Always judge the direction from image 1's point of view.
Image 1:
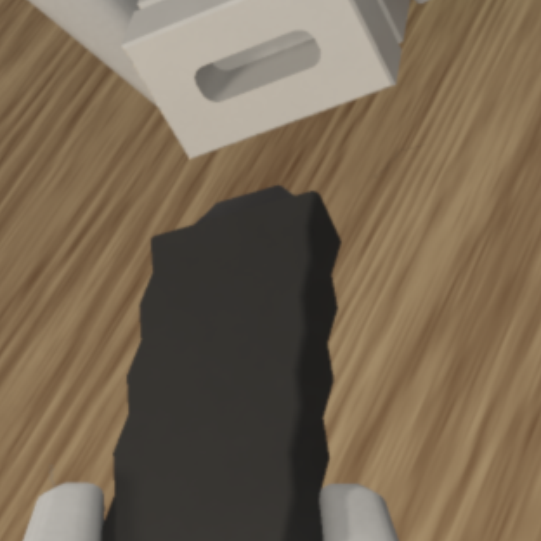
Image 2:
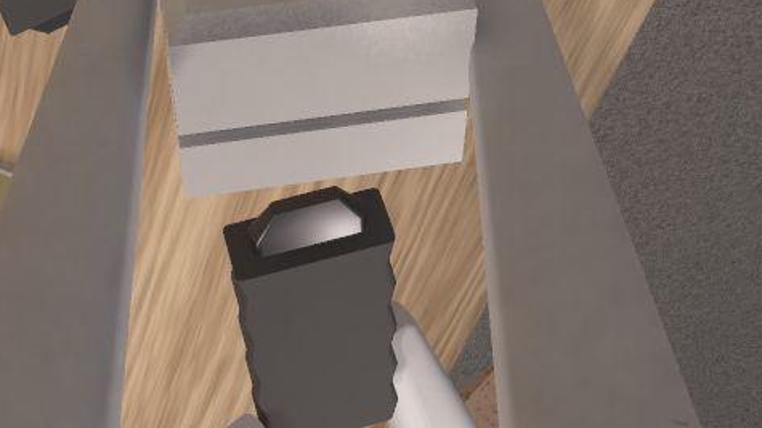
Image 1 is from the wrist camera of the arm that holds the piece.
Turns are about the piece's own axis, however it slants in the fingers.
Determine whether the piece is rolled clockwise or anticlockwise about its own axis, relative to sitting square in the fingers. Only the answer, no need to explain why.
anticlockwise

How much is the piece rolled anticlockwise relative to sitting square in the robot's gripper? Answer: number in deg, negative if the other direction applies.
+23
